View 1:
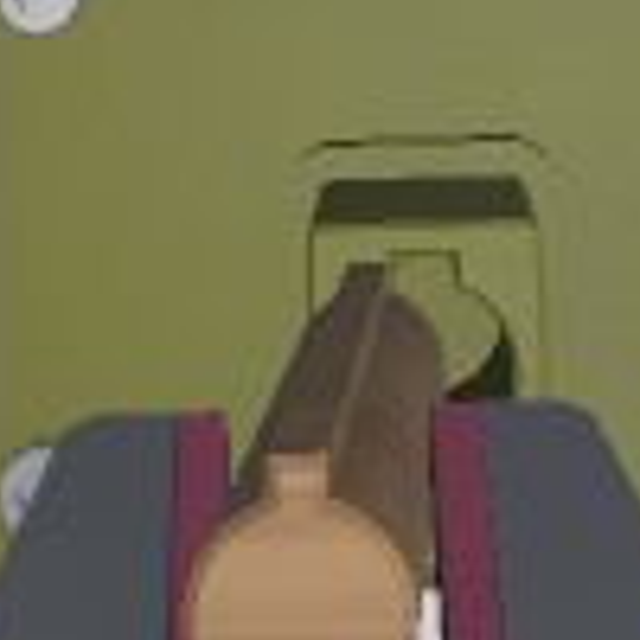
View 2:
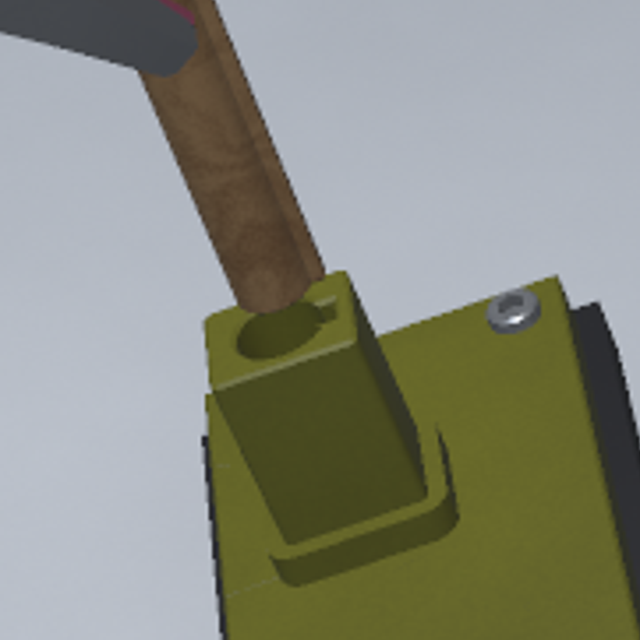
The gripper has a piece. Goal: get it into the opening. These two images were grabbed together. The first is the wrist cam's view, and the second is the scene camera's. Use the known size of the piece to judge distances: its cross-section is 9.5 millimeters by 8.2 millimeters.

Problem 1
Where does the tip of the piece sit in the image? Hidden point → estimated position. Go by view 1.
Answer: (371, 366)
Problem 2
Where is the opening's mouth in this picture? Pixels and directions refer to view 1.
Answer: (428, 373)
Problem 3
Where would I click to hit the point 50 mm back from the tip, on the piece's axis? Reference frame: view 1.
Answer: (311, 583)
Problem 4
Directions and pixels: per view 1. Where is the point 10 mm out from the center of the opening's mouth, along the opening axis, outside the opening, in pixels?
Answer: (429, 409)
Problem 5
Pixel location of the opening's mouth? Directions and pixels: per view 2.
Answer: (278, 326)
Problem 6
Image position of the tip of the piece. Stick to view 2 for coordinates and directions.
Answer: (276, 291)
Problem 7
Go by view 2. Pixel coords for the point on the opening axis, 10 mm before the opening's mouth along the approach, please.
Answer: (243, 251)
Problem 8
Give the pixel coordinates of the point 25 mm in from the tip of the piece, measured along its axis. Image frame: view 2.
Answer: (192, 93)
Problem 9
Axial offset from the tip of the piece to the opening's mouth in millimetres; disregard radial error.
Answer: 2 mm
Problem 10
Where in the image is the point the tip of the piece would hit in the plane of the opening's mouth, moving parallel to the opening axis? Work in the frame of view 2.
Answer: (283, 307)
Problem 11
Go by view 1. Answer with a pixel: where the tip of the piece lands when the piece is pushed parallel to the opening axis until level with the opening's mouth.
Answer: (371, 360)
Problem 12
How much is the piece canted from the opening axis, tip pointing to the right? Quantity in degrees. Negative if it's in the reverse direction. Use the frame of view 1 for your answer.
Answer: 1.6
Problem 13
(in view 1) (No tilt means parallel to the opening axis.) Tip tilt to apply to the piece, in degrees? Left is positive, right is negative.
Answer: +1.6°
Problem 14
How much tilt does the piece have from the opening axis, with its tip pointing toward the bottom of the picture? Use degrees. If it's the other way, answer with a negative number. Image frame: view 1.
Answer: 1.3
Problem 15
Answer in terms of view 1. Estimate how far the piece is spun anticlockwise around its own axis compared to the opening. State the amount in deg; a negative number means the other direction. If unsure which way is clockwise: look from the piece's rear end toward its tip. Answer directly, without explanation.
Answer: 0.0
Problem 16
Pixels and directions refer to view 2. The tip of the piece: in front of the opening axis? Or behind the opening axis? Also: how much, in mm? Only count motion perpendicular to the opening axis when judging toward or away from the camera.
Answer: behind, 3 mm
